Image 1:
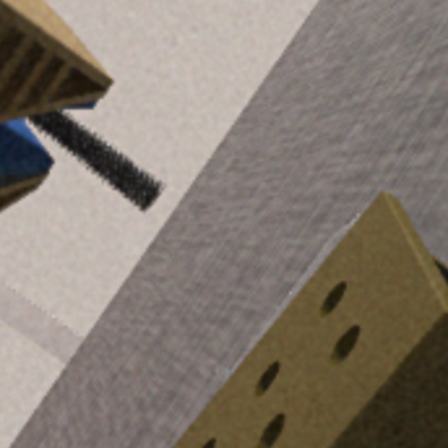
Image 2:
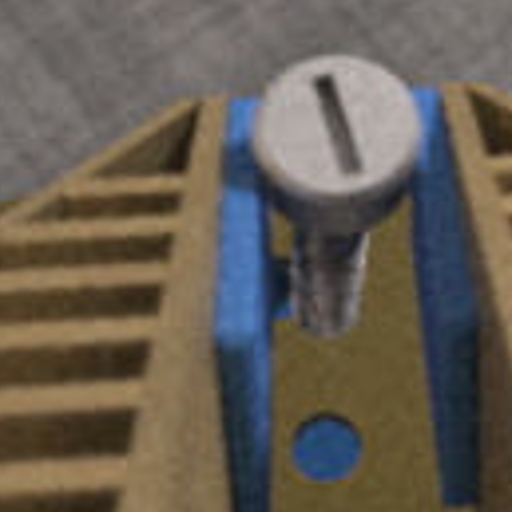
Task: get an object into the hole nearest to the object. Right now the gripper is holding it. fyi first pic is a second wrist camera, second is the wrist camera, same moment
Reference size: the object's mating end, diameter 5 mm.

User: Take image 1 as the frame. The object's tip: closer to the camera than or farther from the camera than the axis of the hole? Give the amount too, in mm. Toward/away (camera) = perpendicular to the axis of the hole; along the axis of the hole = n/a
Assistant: Farther, 2 mm
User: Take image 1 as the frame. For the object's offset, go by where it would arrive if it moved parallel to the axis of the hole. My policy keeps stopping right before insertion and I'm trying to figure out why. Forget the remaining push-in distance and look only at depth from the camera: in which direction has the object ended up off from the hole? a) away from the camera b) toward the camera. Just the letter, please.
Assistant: a
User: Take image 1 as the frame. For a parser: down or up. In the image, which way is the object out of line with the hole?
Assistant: up
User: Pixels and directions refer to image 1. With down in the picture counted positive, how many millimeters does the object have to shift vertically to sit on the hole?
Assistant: 1 mm
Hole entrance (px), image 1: x=344, y=345
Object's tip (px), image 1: x=154, y=198
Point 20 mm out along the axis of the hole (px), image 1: x=223, y=259
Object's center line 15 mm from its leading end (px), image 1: x=61, y=128
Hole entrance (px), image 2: x=326, y=446
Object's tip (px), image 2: x=325, y=308
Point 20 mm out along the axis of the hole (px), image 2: x=324, y=381
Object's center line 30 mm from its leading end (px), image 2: x=337, y=127
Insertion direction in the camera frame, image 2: [-0.04, 0.48, 0.88]
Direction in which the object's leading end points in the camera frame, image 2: [-0.07, 0.48, 0.87]
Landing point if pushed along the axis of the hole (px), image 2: x=328, y=425
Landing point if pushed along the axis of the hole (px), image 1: x=346, y=335
